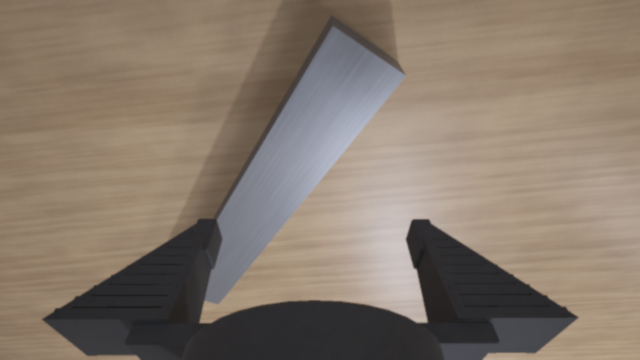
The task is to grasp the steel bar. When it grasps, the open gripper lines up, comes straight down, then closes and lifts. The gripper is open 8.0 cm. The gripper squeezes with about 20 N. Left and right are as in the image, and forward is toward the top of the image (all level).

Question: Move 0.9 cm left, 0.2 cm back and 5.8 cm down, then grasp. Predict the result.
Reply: It slips out of the fingers as they lift.
